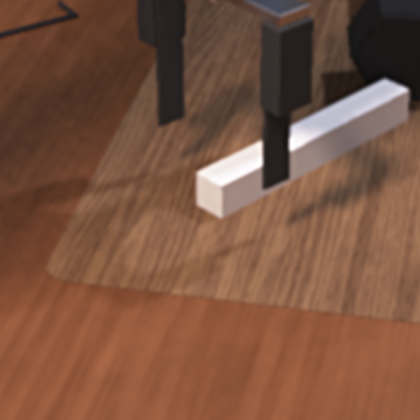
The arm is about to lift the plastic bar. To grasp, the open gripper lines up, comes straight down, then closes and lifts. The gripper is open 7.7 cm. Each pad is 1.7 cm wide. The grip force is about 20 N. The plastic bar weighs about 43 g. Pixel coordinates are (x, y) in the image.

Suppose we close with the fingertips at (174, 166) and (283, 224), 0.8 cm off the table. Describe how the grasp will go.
It's held firmly, and lifts cleanly.
